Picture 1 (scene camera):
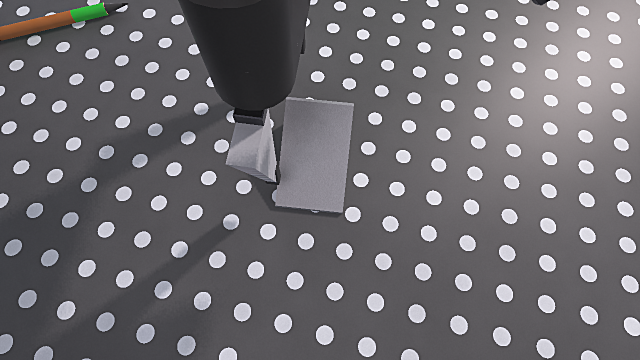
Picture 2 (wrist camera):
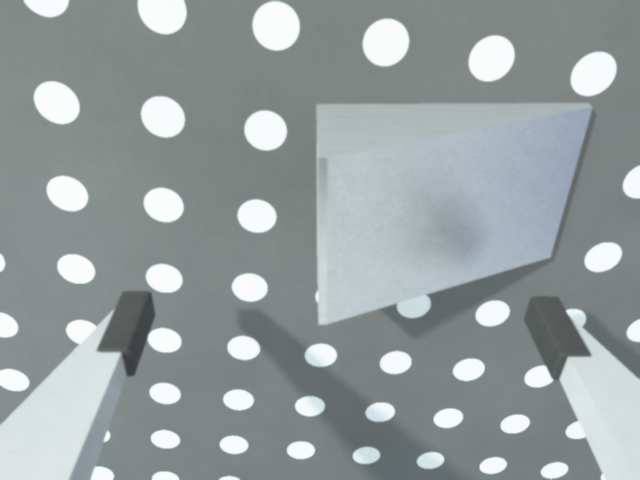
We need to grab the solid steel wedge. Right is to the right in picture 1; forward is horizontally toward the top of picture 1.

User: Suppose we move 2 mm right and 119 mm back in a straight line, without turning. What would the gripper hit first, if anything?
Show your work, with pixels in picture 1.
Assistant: Path of the gripper's tip: [287, 109] to [282, 288]
Height above the table: 25 mm to 25 mm
After 43 mm, a finger hits the solid steel wedge at [302, 98].
Answer: The solid steel wedge
